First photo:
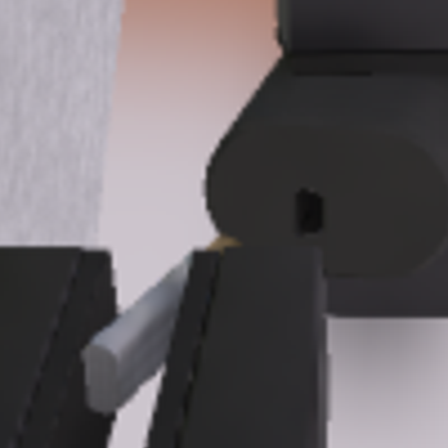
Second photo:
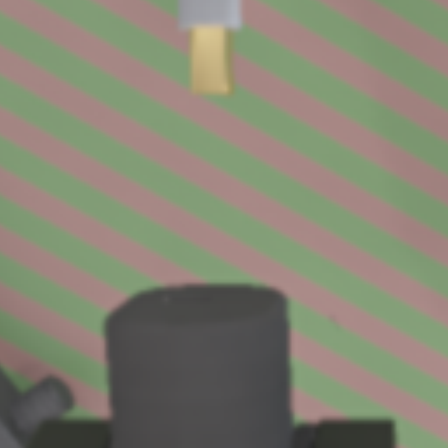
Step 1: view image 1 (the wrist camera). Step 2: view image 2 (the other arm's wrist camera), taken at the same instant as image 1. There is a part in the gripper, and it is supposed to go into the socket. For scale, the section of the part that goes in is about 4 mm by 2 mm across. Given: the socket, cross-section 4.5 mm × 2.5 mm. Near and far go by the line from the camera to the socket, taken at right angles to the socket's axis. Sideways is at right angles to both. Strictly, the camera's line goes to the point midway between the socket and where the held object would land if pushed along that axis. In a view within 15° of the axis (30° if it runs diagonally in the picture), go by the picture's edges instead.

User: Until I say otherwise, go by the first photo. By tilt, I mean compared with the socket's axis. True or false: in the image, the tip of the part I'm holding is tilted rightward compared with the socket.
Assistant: True
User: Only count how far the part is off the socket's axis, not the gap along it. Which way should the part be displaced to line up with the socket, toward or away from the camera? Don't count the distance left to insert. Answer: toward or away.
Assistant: away
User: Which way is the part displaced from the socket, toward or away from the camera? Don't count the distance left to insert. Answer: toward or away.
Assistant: toward
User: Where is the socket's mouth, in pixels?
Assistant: [309, 213]
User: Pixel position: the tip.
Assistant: [231, 257]
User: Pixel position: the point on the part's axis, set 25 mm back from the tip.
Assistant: [106, 374]
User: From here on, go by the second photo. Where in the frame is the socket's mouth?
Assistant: [188, 298]
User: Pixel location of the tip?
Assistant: [211, 94]
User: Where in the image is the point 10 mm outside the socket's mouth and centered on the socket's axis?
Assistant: [182, 190]
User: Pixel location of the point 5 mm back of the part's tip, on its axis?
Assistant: [210, 38]
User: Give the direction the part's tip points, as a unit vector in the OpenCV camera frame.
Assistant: [0.00, 0.99, 0.15]
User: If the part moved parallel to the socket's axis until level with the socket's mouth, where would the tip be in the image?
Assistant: [221, 293]
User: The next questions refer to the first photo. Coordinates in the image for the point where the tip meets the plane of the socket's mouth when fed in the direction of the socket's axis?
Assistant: [274, 184]
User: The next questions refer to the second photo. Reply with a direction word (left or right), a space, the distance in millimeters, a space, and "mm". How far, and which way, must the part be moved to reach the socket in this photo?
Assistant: left 3.1 mm
